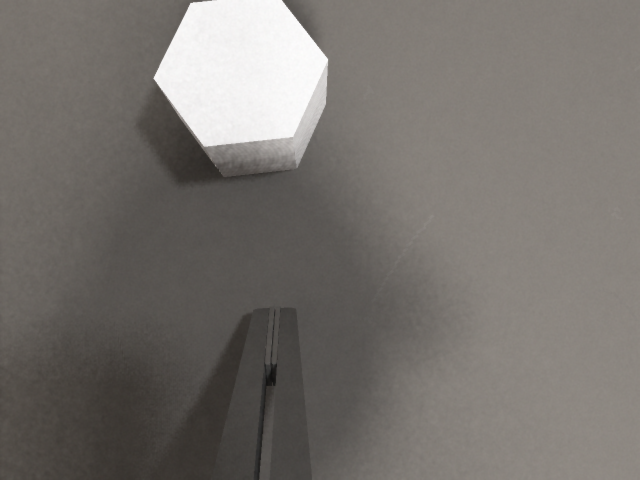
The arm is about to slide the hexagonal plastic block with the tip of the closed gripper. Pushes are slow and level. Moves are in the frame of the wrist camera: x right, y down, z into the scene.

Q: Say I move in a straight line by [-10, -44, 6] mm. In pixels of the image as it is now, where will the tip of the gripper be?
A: [239, 145]

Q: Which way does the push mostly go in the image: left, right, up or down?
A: up

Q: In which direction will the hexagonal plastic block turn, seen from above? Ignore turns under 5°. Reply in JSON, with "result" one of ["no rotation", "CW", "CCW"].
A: {"result": "CW"}

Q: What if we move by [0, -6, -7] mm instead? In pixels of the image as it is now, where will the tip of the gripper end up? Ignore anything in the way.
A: [273, 297]
